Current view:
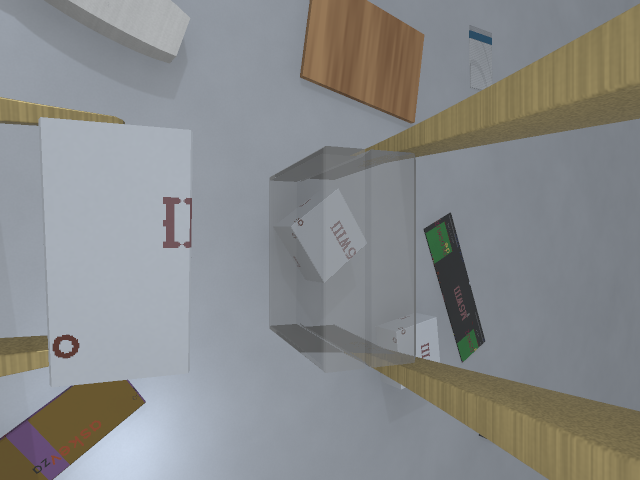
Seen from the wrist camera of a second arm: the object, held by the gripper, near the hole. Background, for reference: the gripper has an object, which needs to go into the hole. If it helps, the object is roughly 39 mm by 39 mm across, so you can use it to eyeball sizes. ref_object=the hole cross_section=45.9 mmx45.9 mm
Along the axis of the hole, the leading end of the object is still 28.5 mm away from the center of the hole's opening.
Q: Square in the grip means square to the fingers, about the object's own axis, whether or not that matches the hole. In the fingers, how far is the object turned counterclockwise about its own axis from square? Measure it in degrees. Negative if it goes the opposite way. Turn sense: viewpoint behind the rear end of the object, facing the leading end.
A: 0
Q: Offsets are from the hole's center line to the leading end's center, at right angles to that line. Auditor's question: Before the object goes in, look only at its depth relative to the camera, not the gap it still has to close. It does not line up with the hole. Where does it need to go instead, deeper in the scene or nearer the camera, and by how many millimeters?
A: Deeper in the scene, 21.1 mm
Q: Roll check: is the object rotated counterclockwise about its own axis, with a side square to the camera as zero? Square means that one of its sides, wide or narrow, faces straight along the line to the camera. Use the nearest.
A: no
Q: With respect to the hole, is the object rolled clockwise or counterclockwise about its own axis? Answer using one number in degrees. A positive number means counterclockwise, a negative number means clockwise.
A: -10
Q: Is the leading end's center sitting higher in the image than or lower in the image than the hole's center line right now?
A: higher
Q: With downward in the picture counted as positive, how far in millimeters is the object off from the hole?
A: -4.4 mm
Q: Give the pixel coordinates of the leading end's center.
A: (184, 236)
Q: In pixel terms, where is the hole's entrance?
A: (291, 255)
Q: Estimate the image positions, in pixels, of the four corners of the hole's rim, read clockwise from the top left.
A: (270, 180), (321, 153), (321, 364), (270, 325)
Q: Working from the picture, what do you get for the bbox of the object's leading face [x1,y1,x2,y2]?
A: [178, 130, 193, 373]
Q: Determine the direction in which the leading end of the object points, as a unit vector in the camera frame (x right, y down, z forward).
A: [0.94, 0.00, 0.35]
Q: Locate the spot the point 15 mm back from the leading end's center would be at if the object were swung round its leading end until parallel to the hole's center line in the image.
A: (100, 236)
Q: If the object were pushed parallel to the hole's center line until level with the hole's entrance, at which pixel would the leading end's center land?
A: (318, 237)
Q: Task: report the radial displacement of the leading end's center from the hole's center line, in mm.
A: 21.6 mm
